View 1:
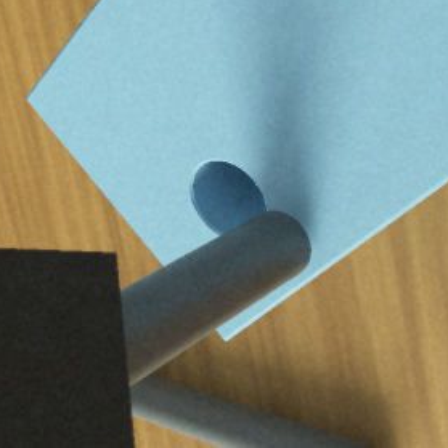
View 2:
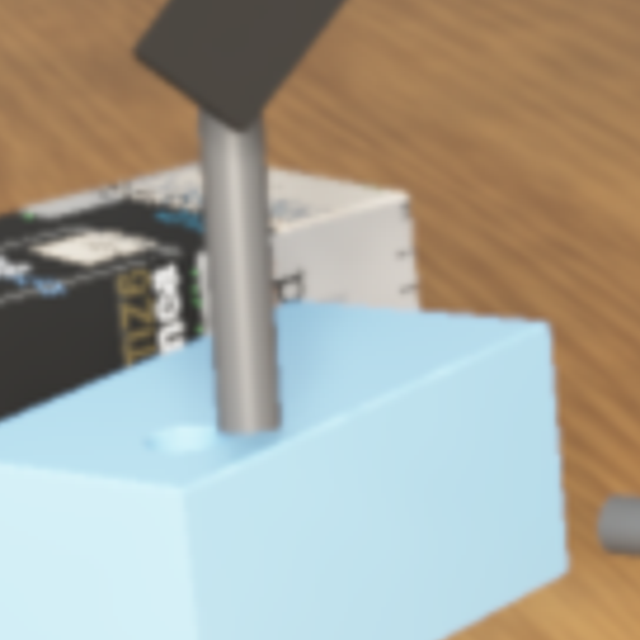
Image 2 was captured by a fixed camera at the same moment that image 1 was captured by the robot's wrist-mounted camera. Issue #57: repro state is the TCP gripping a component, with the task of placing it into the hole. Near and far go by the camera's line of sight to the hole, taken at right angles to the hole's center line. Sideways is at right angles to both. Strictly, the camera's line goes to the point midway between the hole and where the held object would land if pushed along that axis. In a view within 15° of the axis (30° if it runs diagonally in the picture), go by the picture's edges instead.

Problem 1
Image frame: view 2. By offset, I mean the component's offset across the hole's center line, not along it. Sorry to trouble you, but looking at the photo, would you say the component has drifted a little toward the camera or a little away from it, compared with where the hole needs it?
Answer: toward
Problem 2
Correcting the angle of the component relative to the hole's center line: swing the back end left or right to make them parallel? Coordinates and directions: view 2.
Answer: left
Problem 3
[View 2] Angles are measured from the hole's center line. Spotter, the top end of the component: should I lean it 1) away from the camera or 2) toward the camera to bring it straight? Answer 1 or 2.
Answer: 2
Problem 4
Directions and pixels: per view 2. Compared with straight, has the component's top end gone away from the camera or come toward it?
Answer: Away
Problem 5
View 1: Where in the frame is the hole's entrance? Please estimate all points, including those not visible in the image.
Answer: [227, 200]
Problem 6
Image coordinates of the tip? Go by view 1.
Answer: [279, 243]
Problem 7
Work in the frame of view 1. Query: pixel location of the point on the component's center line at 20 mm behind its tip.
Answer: [165, 312]
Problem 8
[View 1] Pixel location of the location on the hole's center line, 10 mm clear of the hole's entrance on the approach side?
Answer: [168, 246]
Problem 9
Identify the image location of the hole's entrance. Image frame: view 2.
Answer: [187, 438]
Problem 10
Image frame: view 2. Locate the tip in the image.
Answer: [249, 430]
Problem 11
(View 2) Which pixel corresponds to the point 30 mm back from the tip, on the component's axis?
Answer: [231, 136]
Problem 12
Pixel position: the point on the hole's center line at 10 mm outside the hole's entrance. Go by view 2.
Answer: [177, 345]
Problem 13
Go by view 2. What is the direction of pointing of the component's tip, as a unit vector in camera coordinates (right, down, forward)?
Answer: [0.07, 0.99, 0.08]
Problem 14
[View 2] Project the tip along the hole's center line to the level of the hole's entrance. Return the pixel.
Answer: [250, 438]
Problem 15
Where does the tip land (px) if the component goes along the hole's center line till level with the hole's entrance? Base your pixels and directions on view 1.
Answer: [283, 240]
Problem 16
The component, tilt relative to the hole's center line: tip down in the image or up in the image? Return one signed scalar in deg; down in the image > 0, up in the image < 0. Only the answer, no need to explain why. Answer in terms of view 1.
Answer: 6
